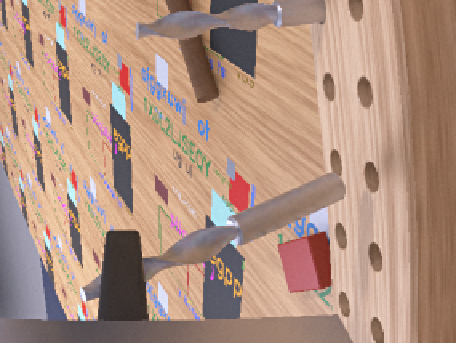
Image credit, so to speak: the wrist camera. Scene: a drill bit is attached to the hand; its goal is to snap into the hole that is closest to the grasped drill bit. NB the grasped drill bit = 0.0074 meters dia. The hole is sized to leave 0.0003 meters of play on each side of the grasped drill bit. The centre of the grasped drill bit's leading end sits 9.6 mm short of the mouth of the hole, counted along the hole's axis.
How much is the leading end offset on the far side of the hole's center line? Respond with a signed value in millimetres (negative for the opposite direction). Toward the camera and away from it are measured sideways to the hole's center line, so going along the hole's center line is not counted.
-0.6
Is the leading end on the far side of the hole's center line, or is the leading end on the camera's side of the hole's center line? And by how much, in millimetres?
0.6 mm to the camera's side
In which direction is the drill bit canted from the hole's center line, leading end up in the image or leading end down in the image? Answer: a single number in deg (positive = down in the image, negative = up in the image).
-12
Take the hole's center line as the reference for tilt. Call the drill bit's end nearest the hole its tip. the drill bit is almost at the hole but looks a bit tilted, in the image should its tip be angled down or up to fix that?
its tip should be angled down.
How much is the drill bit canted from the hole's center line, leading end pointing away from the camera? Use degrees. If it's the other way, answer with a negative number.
7
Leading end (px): (338, 184)
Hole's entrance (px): (371, 177)
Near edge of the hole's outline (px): (377, 175)
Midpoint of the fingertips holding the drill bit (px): (122, 266)
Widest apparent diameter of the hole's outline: 31 px
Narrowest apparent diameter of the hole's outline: 14 px
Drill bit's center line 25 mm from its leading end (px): (253, 223)
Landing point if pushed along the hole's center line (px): (372, 178)
